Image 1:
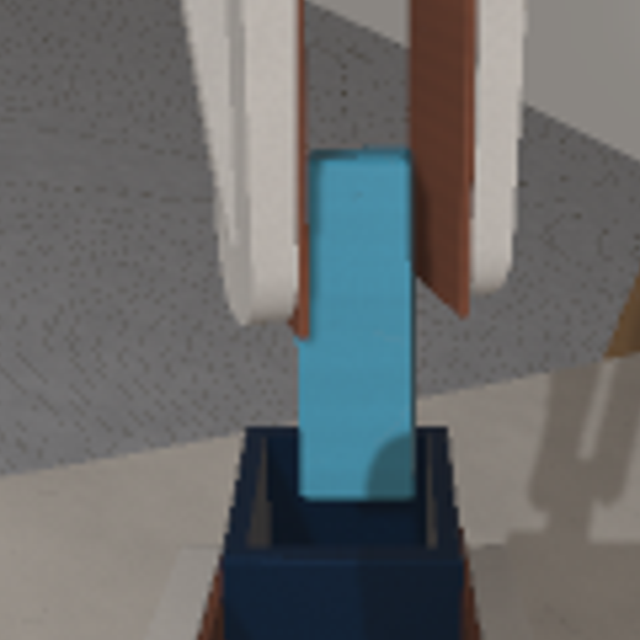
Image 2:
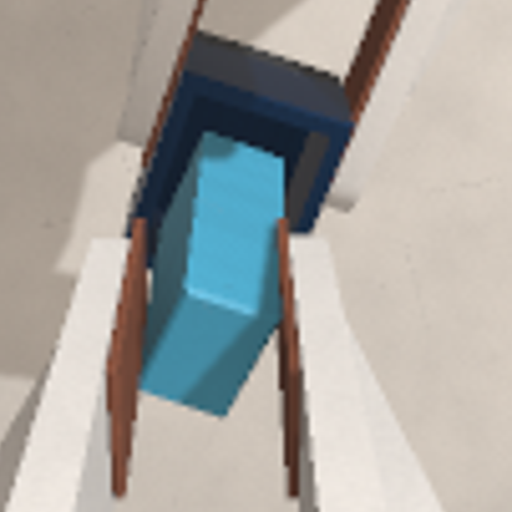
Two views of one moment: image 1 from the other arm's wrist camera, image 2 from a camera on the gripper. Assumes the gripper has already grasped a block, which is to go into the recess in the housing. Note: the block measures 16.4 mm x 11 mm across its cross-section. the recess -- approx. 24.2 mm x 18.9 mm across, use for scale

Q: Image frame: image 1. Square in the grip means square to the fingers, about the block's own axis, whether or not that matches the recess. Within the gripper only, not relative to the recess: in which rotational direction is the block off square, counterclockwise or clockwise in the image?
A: Clockwise
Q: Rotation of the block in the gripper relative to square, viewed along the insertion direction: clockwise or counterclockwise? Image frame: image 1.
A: Clockwise
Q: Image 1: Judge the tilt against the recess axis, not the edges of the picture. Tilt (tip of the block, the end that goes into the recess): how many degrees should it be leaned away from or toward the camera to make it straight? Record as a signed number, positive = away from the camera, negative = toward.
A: 11°
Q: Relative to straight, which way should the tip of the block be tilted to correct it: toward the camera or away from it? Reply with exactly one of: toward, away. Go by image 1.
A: away
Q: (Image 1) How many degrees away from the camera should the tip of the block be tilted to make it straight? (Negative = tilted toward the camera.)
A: 11°
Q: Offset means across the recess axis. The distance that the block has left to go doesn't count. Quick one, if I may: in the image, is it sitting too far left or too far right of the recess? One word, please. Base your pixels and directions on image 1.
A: right
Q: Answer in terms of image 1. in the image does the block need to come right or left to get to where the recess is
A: left
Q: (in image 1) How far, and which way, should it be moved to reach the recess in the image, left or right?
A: 2 mm left
